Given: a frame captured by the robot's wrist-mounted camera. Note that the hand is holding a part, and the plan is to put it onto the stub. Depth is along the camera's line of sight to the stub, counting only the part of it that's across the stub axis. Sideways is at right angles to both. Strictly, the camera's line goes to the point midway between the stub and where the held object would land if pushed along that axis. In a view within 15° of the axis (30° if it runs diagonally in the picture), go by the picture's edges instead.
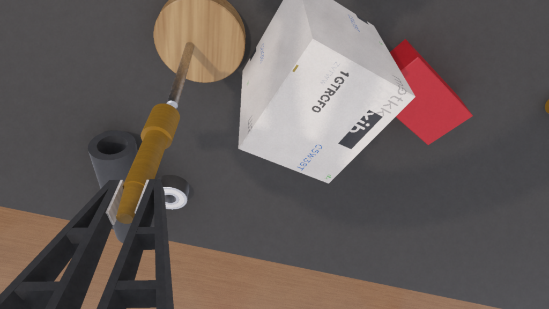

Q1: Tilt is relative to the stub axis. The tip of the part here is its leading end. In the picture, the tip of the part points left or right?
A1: right
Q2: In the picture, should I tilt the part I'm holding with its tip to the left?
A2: Yes
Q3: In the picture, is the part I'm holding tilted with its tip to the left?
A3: No
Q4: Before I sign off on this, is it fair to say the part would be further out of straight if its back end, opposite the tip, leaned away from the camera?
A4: No
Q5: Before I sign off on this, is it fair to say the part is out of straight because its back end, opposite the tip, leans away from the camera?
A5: No
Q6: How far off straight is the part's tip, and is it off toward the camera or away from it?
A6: 2°, away from the camera
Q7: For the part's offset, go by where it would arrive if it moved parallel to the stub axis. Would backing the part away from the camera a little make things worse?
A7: No
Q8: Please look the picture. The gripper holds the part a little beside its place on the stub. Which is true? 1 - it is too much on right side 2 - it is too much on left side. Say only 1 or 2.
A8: 2
